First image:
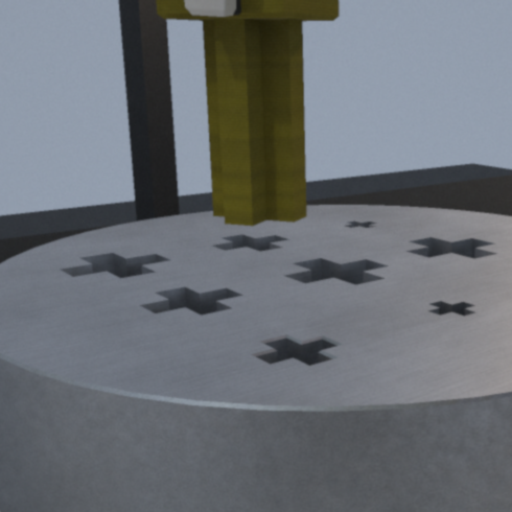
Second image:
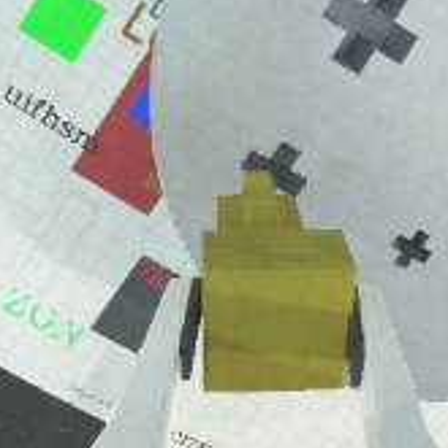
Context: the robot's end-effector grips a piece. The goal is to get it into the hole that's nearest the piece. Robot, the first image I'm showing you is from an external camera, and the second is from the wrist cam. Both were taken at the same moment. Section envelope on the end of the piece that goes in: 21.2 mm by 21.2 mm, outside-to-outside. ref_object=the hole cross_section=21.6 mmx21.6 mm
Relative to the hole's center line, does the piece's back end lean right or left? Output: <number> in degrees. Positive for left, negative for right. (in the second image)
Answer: 0
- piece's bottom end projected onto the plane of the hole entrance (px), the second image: [246, 160]
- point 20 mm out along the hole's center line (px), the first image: [295, 275]
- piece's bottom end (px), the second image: [255, 206]
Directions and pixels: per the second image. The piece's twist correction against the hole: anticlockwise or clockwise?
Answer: The twist correction is clockwise.
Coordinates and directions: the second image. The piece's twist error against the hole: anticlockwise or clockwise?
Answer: The twist error is anticlockwise.
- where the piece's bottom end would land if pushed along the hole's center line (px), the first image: [265, 358]
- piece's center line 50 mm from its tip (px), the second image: [271, 300]
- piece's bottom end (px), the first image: [259, 216]
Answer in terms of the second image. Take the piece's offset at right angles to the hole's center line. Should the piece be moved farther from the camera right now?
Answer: Yes
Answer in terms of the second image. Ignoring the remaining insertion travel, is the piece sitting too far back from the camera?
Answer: No.
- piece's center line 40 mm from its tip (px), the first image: [253, 40]
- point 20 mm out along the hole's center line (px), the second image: [280, 199]
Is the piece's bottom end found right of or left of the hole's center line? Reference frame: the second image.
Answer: left
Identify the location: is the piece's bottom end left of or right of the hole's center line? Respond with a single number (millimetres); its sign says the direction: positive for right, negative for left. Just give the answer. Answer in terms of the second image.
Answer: -8
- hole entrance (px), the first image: [297, 349]
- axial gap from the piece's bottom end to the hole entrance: 36 mm
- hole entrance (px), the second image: [274, 174]
